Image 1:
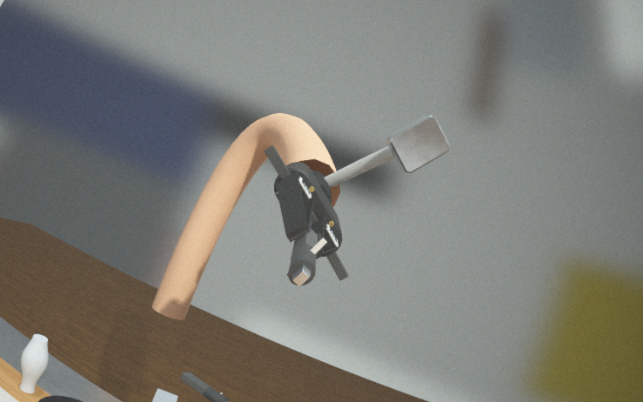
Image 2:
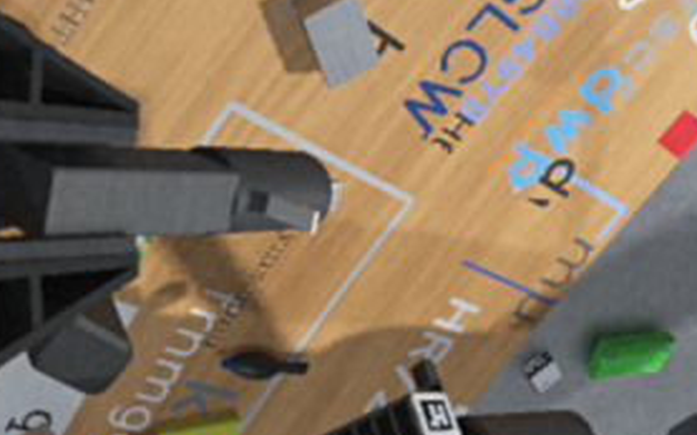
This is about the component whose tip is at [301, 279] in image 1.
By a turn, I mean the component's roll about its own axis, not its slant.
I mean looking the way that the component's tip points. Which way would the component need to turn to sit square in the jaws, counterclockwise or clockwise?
Counterclockwise
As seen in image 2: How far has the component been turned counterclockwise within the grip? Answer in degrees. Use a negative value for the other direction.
-17
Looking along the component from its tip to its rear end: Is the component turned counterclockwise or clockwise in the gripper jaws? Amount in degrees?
Counterclockwise, 17°
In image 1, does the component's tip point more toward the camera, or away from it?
Toward
